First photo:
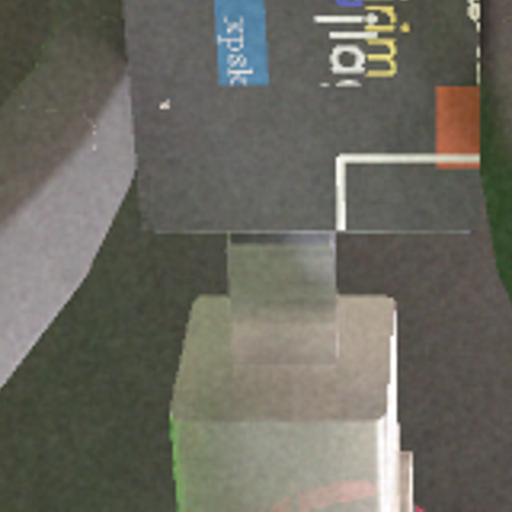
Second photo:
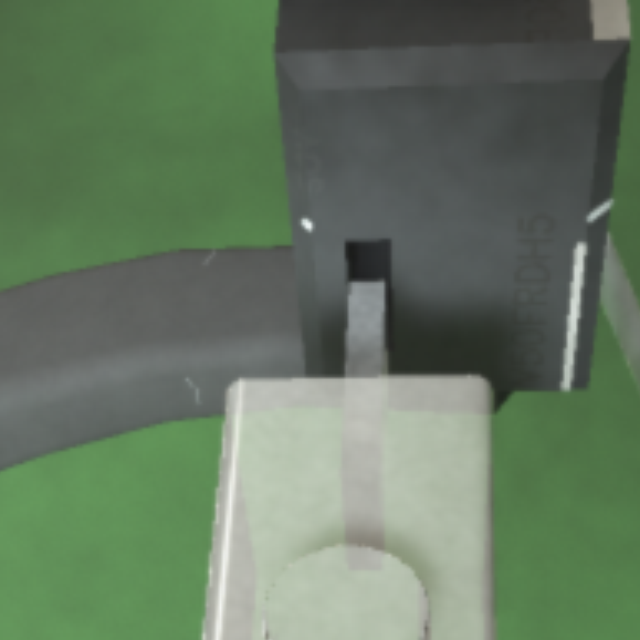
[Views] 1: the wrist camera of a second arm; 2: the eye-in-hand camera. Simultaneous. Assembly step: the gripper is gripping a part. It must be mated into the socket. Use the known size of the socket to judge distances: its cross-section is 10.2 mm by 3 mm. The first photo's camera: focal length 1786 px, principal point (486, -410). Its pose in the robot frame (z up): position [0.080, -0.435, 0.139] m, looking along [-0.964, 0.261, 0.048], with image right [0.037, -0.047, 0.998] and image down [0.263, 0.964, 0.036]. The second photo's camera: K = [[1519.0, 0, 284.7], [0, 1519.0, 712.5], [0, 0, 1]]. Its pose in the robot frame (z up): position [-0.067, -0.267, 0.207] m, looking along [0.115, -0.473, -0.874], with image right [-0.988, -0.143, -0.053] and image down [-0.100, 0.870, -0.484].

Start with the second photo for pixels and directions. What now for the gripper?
It's lined up and straight, so guide it straight in.
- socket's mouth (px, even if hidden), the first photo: (275, 203)
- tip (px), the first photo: (280, 235)
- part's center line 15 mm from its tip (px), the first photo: (287, 368)
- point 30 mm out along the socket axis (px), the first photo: (289, 465)
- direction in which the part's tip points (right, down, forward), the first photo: [0.00, -0.94, -0.35]
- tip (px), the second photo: (369, 332)
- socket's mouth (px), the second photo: (370, 298)
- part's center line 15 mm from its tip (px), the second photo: (363, 505)
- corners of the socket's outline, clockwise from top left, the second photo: (344, 240), (390, 239), (394, 351), (351, 352)
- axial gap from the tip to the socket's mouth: 3.5 mm
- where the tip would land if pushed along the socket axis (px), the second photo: (371, 295)
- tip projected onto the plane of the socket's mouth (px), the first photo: (279, 203)
